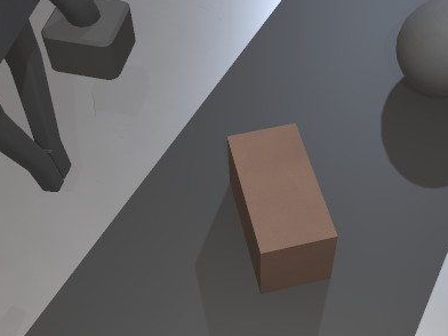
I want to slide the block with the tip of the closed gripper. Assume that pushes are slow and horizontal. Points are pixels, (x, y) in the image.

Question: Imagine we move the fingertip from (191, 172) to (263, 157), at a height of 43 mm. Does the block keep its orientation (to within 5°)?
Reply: No
